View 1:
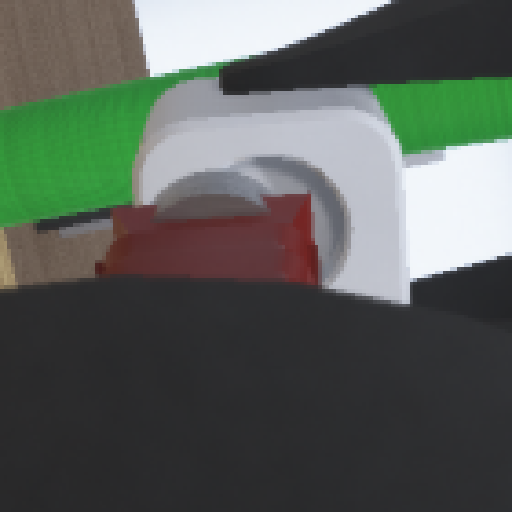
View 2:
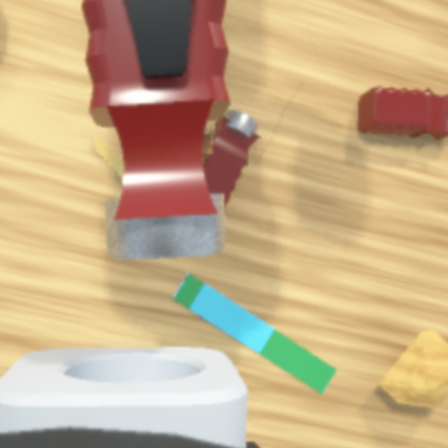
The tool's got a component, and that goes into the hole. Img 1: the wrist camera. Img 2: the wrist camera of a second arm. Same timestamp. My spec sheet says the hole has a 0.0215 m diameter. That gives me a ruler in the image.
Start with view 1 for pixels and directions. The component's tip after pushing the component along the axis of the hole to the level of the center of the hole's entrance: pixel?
[219, 198]
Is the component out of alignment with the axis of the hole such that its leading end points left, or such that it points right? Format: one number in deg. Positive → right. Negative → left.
0
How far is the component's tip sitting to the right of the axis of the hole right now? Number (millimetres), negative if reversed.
-6.4
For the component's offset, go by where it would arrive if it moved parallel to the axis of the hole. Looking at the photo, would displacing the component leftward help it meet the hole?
No
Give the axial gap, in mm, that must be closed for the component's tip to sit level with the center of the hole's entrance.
16.8 mm
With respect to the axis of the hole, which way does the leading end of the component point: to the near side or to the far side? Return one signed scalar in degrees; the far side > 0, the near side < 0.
-3
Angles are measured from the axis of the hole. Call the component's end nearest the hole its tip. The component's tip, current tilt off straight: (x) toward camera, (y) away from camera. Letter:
x
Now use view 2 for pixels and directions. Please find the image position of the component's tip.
[166, 255]
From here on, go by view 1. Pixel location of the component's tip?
[217, 240]
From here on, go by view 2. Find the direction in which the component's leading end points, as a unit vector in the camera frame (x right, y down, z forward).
[0.06, 0.98, 0.21]
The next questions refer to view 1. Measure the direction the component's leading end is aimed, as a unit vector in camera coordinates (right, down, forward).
[0.00, -0.33, 0.94]
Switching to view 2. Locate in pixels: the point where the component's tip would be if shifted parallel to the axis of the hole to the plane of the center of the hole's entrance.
[167, 358]
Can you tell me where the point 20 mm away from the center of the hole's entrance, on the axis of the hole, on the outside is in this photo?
[130, 236]
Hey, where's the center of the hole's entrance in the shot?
[132, 366]
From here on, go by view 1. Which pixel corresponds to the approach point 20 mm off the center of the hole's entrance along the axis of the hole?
[271, 289]
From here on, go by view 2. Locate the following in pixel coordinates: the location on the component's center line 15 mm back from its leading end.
[161, 158]
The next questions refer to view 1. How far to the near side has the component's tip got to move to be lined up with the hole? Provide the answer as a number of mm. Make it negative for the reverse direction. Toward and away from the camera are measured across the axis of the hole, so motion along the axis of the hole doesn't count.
-5.1
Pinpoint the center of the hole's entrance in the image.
[267, 234]
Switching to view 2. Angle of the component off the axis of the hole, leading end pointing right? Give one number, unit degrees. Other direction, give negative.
3
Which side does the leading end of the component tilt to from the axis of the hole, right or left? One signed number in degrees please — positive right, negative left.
3
